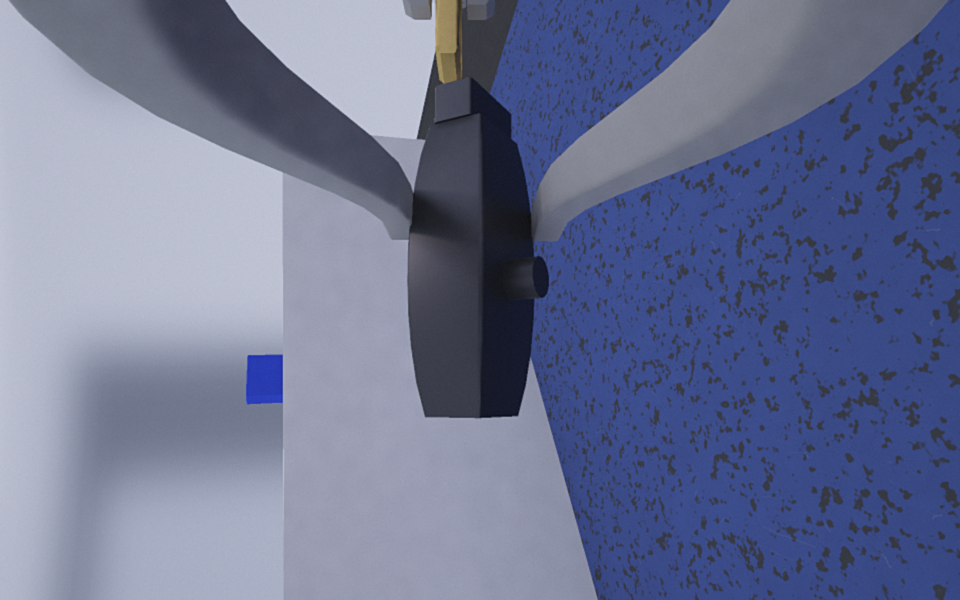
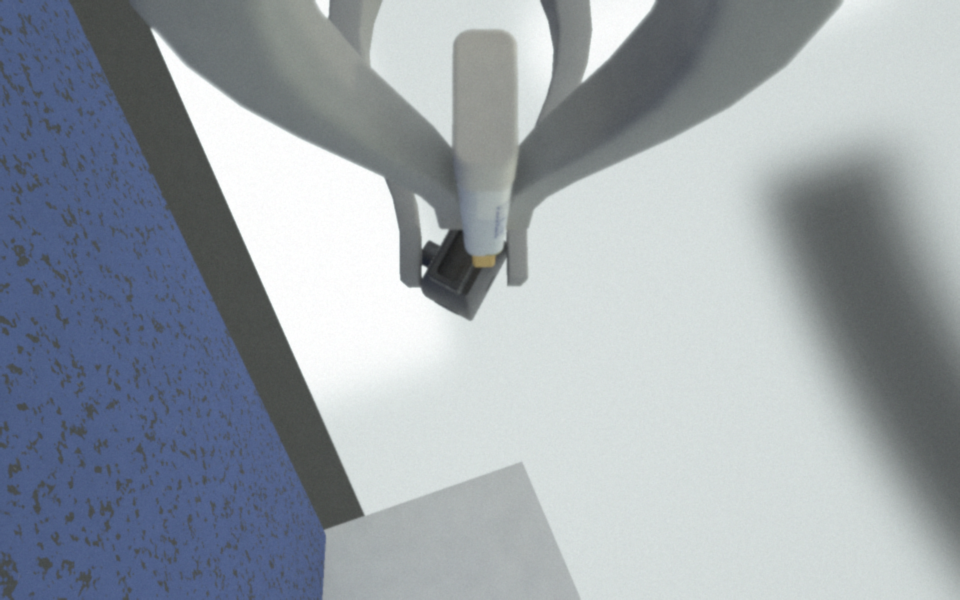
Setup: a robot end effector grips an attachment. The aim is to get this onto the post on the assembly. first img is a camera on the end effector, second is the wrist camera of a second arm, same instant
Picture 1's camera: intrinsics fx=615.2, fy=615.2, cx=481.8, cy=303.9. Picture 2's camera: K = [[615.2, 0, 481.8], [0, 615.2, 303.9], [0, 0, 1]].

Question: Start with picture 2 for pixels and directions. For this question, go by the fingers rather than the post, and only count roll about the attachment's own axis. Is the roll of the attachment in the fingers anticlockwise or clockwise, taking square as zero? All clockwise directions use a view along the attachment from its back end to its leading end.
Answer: Anticlockwise

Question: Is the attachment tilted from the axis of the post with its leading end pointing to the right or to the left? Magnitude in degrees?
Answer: 0°

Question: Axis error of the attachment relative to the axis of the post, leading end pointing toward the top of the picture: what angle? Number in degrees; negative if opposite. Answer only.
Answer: -2

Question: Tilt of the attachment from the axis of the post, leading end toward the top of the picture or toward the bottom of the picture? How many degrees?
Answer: Down, 2°

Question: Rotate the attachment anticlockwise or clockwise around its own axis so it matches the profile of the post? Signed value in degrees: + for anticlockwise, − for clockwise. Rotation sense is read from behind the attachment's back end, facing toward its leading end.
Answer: -28

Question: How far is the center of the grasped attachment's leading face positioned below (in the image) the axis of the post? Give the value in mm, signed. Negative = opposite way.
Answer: +2

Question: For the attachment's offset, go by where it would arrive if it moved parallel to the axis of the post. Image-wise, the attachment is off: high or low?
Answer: Low

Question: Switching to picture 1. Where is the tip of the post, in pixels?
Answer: (449, 69)

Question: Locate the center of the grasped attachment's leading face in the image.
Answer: (475, 100)

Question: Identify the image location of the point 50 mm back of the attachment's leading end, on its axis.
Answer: (473, 293)

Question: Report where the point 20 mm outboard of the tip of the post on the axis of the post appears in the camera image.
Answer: (448, 144)

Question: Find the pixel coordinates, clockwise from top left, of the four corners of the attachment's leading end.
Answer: (434, 85), (471, 75), (512, 114), (478, 122)

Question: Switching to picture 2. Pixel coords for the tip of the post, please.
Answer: (483, 236)

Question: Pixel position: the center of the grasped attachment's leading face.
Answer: (461, 249)

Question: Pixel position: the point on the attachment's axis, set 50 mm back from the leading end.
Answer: (465, 274)

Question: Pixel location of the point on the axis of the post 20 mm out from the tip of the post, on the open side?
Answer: (483, 251)

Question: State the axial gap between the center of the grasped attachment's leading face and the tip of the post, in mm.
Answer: 7 mm

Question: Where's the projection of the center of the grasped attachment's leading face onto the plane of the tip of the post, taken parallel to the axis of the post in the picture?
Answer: (460, 243)

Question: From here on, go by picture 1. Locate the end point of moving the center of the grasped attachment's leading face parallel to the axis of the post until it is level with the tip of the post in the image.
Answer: (475, 73)

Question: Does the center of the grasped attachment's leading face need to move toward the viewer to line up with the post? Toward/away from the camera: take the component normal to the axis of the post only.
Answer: Yes

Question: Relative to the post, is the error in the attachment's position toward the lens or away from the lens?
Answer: Away from the lens
